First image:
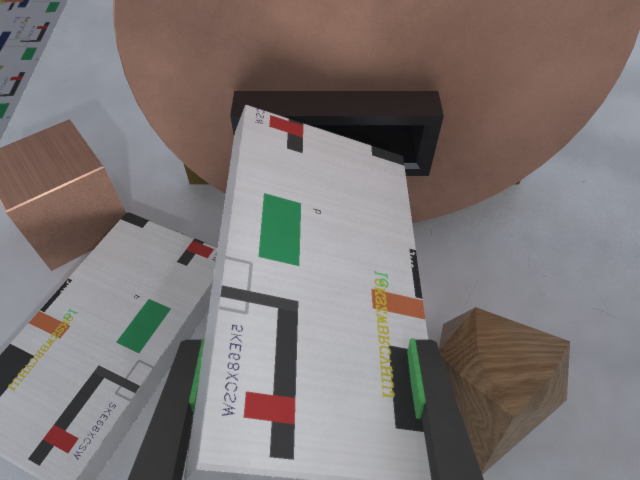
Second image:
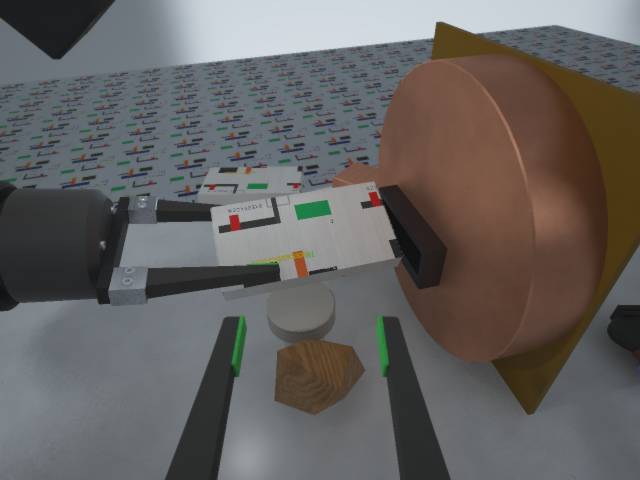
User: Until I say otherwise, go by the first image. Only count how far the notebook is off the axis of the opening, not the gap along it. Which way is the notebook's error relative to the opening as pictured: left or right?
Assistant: Left
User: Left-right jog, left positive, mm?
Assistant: -5.7 mm
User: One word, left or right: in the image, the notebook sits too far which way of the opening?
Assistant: left
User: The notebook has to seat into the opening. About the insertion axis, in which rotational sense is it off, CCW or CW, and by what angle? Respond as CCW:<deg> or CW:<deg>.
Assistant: CW:23
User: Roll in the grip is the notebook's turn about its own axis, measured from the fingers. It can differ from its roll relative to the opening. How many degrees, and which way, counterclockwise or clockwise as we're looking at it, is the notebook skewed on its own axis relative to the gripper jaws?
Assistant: 23 degrees clockwise
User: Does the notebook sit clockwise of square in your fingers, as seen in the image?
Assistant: Yes
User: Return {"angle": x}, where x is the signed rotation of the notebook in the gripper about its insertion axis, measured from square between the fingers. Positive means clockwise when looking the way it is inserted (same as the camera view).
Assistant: {"angle": 23}
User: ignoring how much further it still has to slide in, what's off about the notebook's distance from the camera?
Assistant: it's too close
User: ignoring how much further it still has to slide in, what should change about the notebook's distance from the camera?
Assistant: make it farther
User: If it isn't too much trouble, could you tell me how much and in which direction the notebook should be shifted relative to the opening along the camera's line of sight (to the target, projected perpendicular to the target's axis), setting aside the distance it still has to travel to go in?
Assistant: 7.6 mm away from the camera
